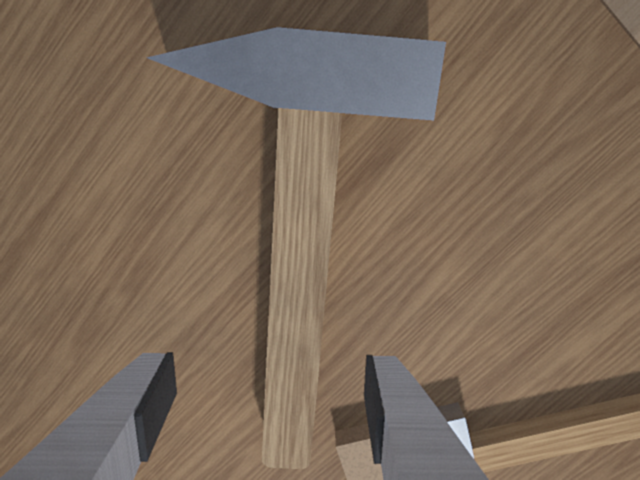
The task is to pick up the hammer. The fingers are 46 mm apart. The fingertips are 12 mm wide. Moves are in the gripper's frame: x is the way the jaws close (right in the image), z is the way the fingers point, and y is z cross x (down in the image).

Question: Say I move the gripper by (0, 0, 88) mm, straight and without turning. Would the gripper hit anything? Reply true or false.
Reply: false

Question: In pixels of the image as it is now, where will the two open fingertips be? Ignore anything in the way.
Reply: (234, 247) and (344, 248)

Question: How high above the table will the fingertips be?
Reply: 32 mm
